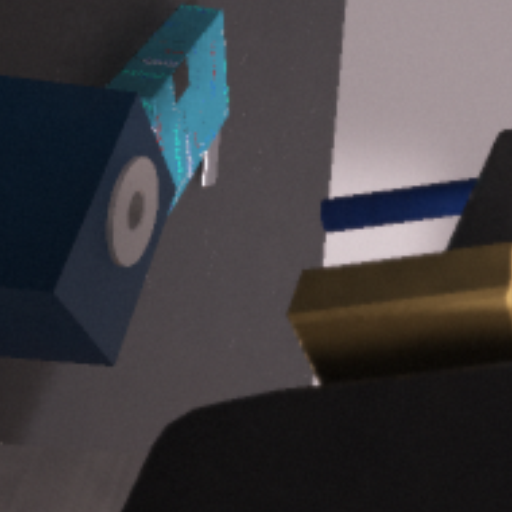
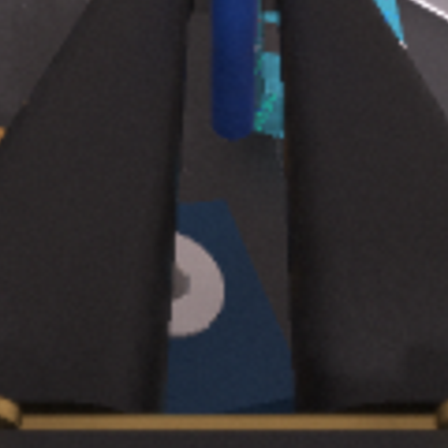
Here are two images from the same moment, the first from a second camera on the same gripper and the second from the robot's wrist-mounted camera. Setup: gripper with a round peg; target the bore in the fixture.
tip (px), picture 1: (326, 215)
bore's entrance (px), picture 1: (137, 211)
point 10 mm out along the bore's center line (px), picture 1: (191, 217)
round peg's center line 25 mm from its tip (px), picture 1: (448, 199)
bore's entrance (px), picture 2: (167, 279)
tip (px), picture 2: (232, 123)
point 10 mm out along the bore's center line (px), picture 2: (185, 243)
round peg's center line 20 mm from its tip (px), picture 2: (233, 30)
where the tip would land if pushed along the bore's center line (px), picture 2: (169, 256)
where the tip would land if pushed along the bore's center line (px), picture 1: (147, 195)
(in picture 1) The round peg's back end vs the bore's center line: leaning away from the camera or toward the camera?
toward
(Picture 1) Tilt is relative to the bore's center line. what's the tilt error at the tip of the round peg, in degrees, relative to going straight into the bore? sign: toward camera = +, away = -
-13°
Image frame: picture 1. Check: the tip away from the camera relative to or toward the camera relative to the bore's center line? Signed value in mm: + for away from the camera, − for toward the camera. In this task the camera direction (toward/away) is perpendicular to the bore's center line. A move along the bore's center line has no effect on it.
3.9
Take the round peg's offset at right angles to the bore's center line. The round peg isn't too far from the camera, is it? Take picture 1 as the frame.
Yes, it is.
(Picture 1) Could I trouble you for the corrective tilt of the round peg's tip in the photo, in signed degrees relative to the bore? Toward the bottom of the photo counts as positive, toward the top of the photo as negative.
-14°
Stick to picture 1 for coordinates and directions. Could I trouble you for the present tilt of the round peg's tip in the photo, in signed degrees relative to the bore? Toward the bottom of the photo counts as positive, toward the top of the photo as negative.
+14°
